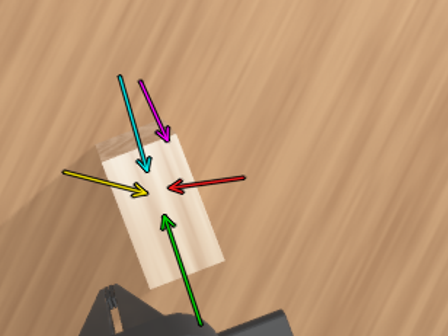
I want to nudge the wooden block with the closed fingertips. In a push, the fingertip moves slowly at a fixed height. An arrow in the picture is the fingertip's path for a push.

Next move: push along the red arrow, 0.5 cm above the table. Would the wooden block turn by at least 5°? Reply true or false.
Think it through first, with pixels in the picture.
The push goes from (243, 177) to (169, 188).
In the picture, it goes mostly left.
The center of mass is at (156, 199). Projected to the push's height, it's at (151, 190).
The push's line passes through the center of mass.
Pushing left, through the center of mass, slides it with almost no turn.
Answer: false
